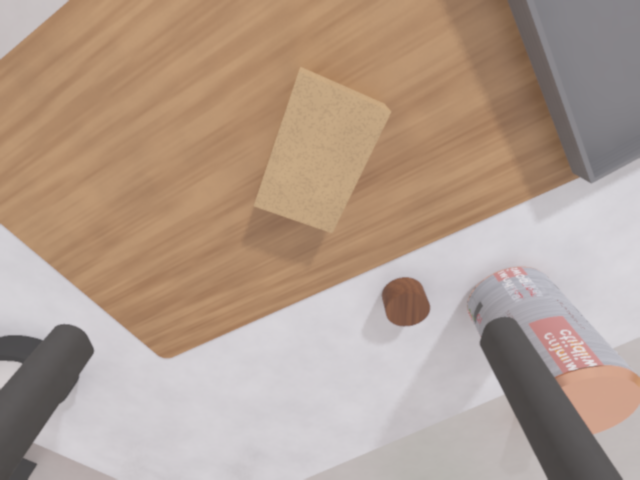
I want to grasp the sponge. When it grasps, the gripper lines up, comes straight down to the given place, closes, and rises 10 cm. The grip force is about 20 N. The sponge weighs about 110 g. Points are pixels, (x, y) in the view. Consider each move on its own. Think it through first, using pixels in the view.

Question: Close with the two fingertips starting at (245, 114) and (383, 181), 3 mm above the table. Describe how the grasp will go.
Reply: Way in: clear.
The fingers overlap it by 22 mm from their tips.
Width at the pads: 59 mm
Once gripped, the pads press on it head-on.
Weight: about 110 g
Center of mass: (317, 156), 2 mm horizontally from the middle of where it's gripped
The pads can hold that.
Answer: It's held firmly, and lifts cleanly.

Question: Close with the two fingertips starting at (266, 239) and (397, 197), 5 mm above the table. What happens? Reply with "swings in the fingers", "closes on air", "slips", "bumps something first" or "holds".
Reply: Way in: clear.
The fingers overlap it by 20 mm from their tips.
They meet a corner or a slope.
That's too steep for friction to hold.
Answer: slips

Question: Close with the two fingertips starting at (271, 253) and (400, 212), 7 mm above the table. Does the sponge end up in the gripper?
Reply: Way in: clear.
Between the pads: nothing. They close 4 mm to the side of it.
Answer: No

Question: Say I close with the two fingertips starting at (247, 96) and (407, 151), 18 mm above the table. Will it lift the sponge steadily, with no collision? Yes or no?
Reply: Way in: clear.
The fingers overlap it by 8 mm from their tips.
Width at the pads: 59 mm
Once gripped, the pads press on it head-on.
Weight: about 110 g
Center of mass: (317, 156), 23 mm horizontally from the middle of where it's gripped
The pads can hold that.
Answer: Yes

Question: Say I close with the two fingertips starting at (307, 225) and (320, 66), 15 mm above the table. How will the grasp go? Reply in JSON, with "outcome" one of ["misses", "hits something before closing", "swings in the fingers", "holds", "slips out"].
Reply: Way in: clear.
The fingers overlap it by 10 mm from their tips.
Width at the pads: 96 mm
Once gripped, the pads press on it about 15° from head-on.
Weight: about 110 g
Center of mass: (317, 156), 3 mm horizontally from the middle of where it's gripped
The pads can hold that.
Answer: {"outcome": "holds"}

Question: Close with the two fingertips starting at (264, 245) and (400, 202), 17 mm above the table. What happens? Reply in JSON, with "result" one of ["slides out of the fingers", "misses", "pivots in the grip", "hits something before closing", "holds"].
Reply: Way in: clear.
The fingers overlap it by 9 mm from their tips.
They meet a corner or a slope.
That's too steep for friction to hold.
Answer: {"result": "slides out of the fingers"}
